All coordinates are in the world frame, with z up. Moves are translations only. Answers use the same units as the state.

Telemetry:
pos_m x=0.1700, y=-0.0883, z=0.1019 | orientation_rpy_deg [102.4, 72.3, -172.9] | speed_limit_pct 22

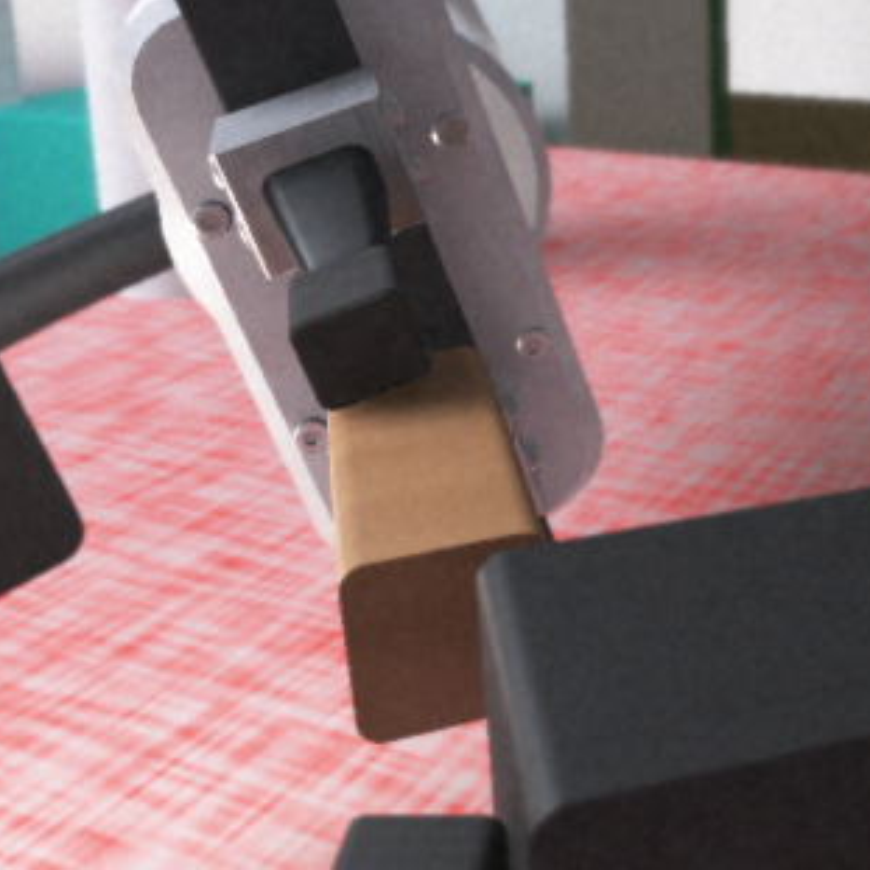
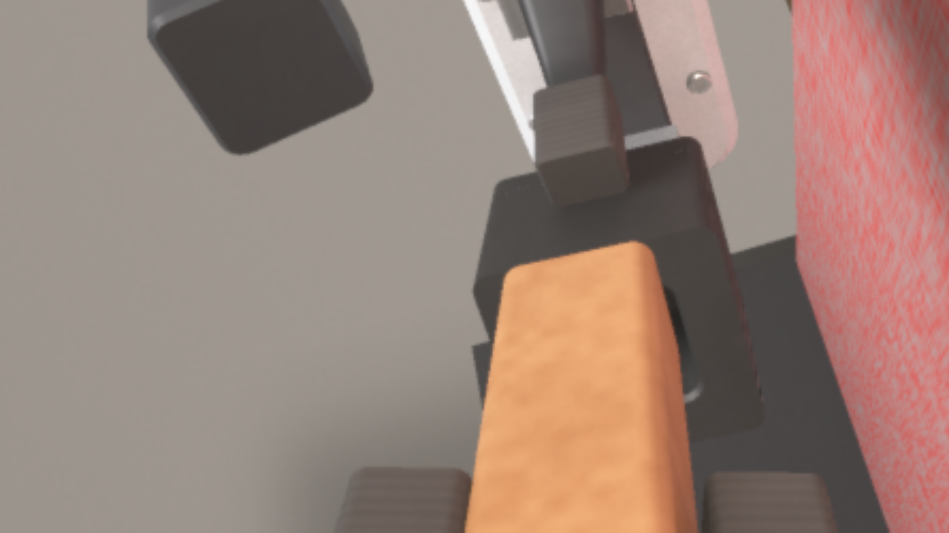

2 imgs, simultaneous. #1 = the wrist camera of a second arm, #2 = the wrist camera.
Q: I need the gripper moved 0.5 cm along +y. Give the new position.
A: x=0.1700, y=-0.0833, z=0.1019
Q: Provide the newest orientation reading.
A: [102.4, 72.3, -172.9]
